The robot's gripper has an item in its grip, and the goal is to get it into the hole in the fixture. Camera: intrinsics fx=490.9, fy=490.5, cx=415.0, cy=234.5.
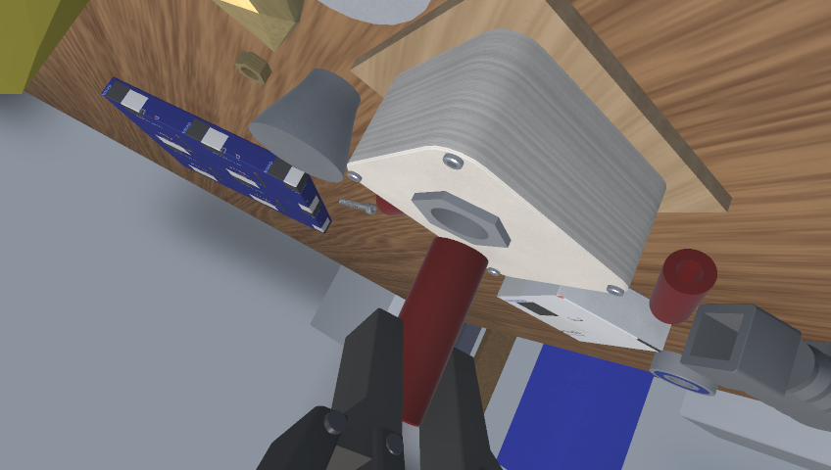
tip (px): x=460, y=251
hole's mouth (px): x=459, y=224
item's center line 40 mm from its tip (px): x=407, y=372
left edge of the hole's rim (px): x=430, y=210
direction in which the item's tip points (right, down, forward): [0.41, -0.87, 0.26]
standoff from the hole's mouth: 7 mm
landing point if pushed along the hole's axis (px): x=469, y=233
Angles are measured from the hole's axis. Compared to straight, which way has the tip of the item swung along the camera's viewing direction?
Away from the camera
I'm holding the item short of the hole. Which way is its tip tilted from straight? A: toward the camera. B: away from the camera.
B
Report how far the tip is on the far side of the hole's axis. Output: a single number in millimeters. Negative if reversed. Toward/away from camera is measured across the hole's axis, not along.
5
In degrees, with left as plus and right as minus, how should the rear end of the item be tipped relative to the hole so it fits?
+2°
